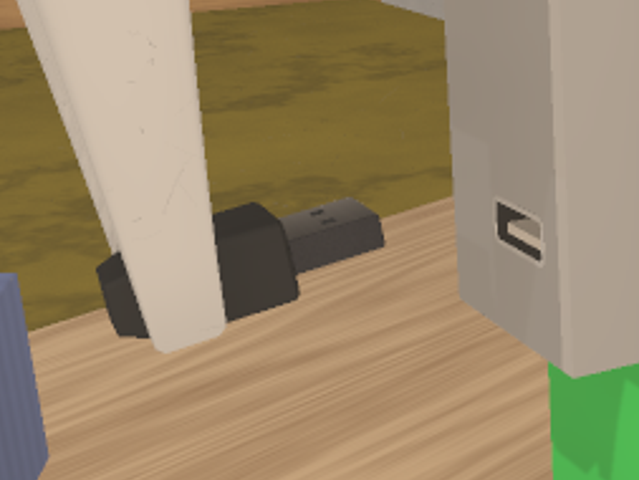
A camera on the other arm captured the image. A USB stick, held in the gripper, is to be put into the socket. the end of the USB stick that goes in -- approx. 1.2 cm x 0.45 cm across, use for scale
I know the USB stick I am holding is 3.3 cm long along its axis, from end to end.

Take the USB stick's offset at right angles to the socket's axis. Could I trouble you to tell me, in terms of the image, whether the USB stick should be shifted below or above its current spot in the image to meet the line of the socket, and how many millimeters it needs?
Below, 4.5 mm

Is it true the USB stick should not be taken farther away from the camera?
Yes

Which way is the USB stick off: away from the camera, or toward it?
away

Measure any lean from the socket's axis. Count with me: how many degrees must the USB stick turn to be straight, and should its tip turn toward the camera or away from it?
4.5 degrees, away from the camera.

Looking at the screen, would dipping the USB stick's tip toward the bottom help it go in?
Yes

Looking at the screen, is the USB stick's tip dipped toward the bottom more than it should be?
No

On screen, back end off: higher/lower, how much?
Lower, 7.3°
